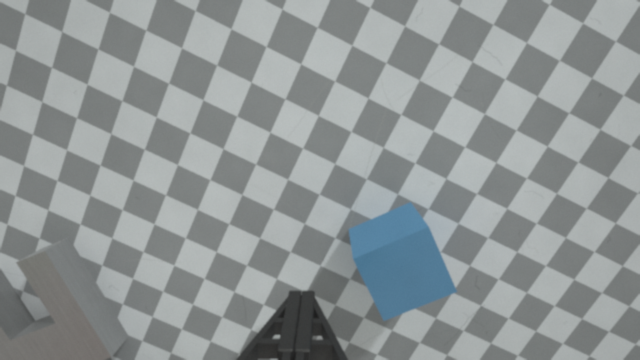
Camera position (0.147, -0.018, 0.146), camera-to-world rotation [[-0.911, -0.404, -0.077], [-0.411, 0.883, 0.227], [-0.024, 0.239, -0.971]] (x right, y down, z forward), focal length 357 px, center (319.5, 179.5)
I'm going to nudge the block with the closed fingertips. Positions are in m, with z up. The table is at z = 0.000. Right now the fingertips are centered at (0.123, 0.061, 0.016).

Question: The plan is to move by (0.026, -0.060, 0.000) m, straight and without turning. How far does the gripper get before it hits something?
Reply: All the way

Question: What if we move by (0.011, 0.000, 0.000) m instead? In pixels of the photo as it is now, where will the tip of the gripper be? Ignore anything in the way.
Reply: (277, 288)

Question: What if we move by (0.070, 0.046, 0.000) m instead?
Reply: (106, 322)
